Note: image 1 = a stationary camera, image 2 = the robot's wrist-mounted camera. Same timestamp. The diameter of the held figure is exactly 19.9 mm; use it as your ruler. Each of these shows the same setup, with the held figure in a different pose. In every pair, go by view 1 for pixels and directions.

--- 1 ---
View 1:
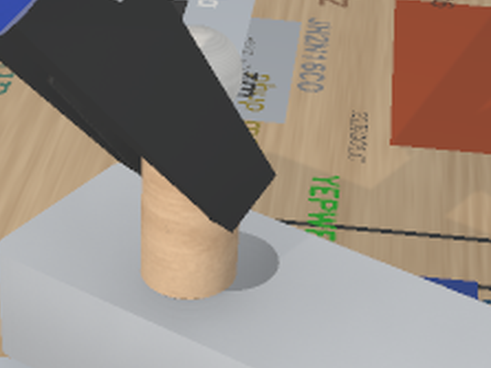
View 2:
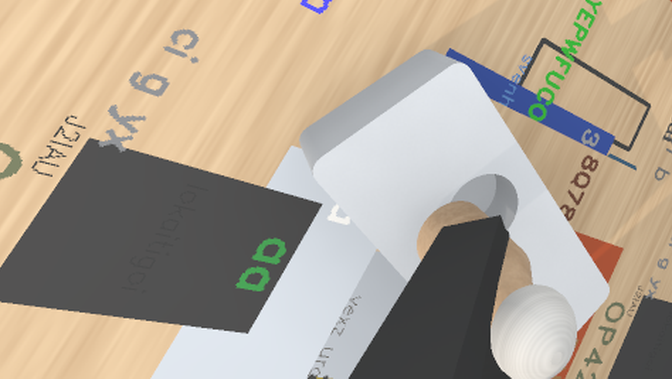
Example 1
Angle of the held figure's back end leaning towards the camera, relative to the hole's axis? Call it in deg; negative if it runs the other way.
0
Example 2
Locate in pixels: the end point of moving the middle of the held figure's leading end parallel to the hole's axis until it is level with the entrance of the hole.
(188, 279)

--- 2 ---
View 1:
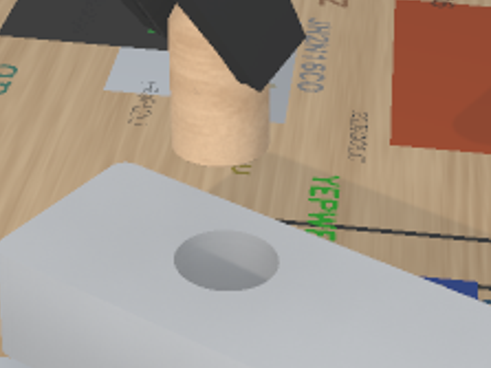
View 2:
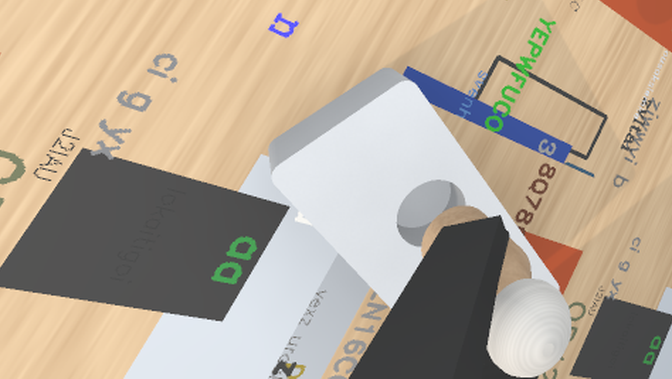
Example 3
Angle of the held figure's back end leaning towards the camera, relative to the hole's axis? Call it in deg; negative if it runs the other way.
-2
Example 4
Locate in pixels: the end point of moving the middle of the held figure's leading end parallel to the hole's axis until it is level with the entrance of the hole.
(216, 252)

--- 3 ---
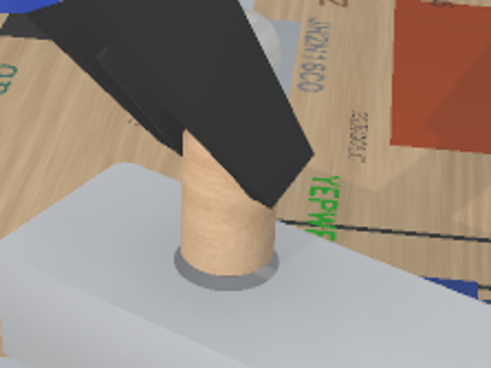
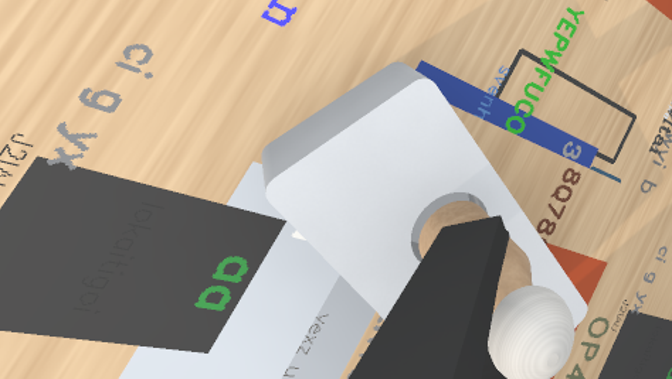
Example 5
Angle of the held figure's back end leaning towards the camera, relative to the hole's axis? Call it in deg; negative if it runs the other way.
0
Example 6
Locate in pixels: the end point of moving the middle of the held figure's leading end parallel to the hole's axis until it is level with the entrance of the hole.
(226, 259)

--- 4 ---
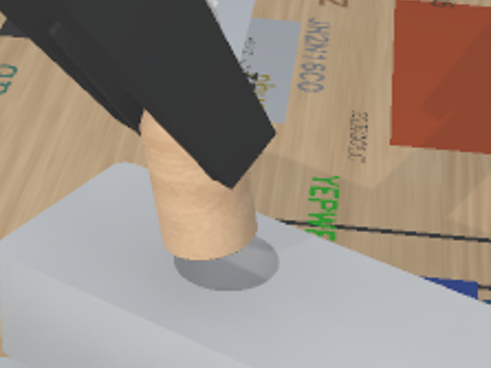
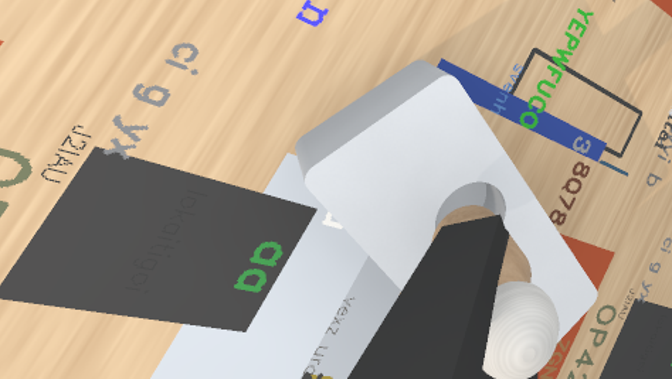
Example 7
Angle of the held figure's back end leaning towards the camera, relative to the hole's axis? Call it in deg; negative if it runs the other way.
-1
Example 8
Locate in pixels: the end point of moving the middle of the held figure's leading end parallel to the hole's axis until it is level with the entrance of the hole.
(209, 268)
